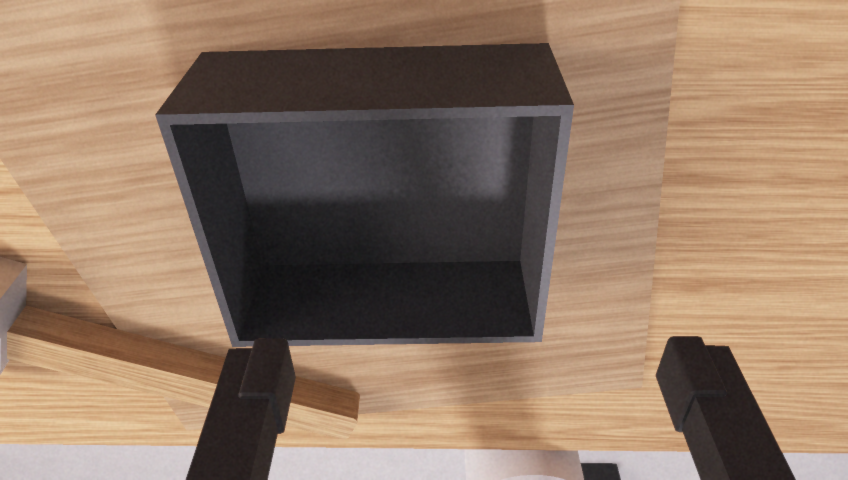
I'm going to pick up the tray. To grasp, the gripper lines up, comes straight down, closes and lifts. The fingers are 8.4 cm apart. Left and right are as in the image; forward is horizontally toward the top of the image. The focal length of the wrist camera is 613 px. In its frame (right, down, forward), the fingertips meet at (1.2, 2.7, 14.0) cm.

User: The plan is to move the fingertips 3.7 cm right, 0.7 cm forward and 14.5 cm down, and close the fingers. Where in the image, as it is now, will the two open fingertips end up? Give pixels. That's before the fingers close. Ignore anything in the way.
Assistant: (442, 69) and (650, 67)

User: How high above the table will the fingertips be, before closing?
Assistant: 1.3 cm

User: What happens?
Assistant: A finger hits the tray on the way in.

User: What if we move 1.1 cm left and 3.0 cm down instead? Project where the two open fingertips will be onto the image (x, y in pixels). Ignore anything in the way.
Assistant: (269, 272) and (585, 269)

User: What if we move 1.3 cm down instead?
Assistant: (301, 317) and (644, 315)

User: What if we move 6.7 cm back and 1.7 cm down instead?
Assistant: (329, 453) and (593, 452)

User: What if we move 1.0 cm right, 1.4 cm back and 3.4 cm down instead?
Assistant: (353, 297) and (647, 295)
